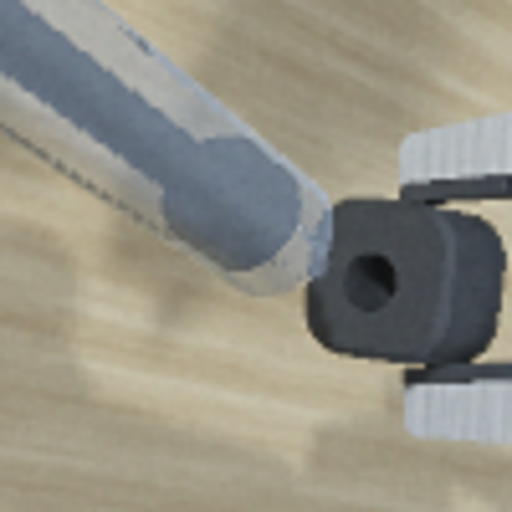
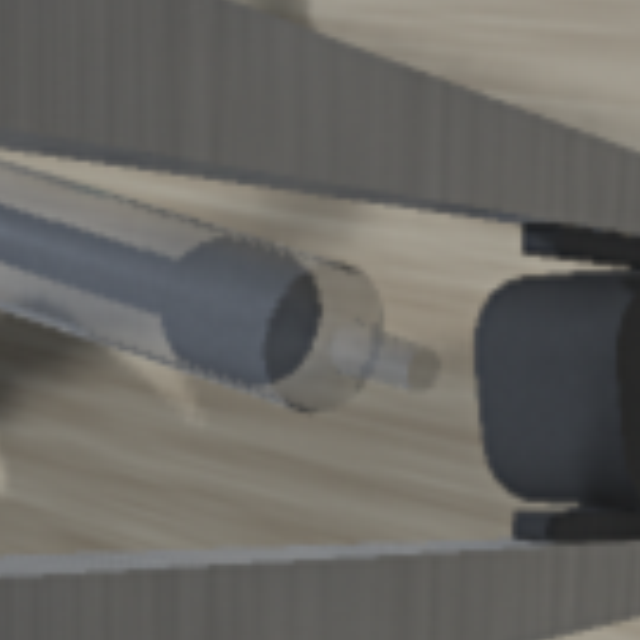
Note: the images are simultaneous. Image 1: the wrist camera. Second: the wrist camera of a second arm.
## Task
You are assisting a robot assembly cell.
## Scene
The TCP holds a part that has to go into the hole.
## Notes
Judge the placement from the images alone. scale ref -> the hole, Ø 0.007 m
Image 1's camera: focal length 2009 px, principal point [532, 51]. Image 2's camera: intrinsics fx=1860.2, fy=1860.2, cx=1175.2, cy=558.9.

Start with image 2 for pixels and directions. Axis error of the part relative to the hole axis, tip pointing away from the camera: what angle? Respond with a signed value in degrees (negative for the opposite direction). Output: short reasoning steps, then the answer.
Tip at [423, 370]
50 mm back along its center line: [25, 241]
If it were straight, that would be at [61, 354]
The difference has a component of 45.1 px toward the camera
At about 9.75 px/mm, that's 45.1 / 9.75 = 4.6 mm
Its tail end leans asin(4.6 / 50) = 5° that way, so its tip points away from the camera
Final answer: 5

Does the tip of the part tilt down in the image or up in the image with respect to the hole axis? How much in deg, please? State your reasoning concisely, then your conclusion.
Tip at [423, 370]
50 mm back along its center line: [25, 241]
If it were straight, that would be at [61, 354]
The difference has a component of 110.0 px up in the image
At about 10.06 px/mm, that's 110.0 / 10.06 = 10.9 mm
Its tail end leans asin(10.9 / 50) = 13° that way, so its tip points down in the image
Final answer: 13° down
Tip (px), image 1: [312, 263]
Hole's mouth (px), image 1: [370, 281]
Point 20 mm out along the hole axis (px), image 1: [287, 271]
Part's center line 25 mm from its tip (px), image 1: [217, 192]
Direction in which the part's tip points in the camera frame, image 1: [0.29, 0.38, 0.88]
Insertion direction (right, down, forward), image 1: [0.38, 0.16, 0.91]
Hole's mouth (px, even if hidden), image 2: [558, 389]
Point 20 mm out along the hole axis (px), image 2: [391, 381]
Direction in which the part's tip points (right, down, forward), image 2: [0.91, 0.29, -0.31]
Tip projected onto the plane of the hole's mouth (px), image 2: [554, 376]
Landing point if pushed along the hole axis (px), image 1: [374, 272]
